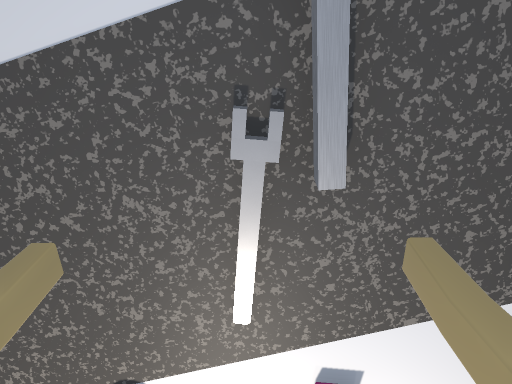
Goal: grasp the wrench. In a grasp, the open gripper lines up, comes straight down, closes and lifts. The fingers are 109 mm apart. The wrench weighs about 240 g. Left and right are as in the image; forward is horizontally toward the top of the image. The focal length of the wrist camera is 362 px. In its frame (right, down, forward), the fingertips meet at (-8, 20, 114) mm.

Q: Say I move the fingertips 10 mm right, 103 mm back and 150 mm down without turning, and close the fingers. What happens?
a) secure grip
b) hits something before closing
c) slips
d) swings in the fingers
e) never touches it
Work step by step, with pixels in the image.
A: Open fingertips: (193, 257) and (327, 256)
Their height above the table: 4 mm
Way in: clear.
The fingers overlap it by 5 mm from their tips.
Width at the pads: 15 mm
Once gripped, the pads press on it head-on.
Weight: about 240 g
Center of mass: (249, 219), 36 mm horizontally from the middle of where it's gripped
The pads can hold that.
Answer: a
